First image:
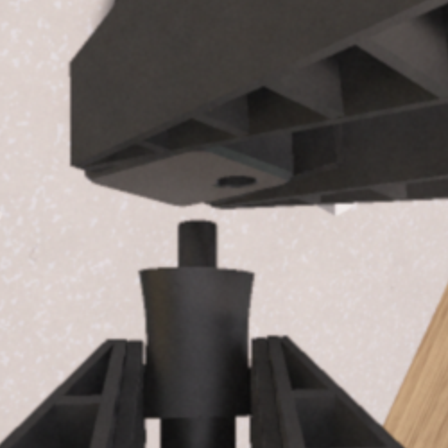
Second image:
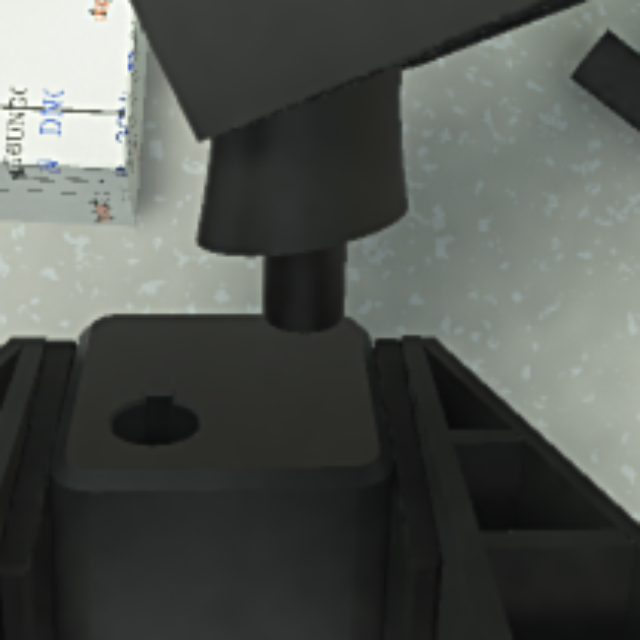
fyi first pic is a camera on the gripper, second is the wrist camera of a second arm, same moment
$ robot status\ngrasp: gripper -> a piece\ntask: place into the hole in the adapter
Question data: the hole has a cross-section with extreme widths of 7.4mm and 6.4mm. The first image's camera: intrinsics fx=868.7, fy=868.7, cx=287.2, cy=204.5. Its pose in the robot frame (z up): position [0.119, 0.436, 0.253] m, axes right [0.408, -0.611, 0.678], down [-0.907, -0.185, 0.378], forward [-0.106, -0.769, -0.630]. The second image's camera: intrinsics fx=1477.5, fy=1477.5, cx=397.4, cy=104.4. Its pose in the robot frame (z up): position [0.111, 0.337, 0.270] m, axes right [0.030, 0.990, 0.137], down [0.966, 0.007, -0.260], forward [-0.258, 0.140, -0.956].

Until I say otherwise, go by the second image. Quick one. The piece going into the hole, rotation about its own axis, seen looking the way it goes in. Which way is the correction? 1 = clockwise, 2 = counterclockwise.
1
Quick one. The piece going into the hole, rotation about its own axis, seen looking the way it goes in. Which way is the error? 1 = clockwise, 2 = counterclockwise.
2
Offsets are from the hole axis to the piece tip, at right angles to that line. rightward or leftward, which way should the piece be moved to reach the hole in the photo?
leftward
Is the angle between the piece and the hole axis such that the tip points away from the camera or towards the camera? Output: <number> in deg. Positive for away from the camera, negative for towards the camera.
0
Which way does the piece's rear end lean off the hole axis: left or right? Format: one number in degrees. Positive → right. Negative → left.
0
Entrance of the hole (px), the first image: (236, 181)
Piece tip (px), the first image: (197, 224)
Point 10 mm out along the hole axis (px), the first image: (237, 242)
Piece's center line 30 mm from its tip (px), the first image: (198, 433)
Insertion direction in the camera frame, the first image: [-0.03, -0.97, 0.26]
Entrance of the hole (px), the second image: (156, 420)
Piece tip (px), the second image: (302, 315)
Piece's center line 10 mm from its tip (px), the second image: (307, 185)
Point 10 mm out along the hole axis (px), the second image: (156, 297)
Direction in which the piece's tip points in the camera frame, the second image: [-0.05, 0.95, 0.31]
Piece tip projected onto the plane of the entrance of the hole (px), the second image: (299, 425)
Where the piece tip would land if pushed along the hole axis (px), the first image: (197, 166)
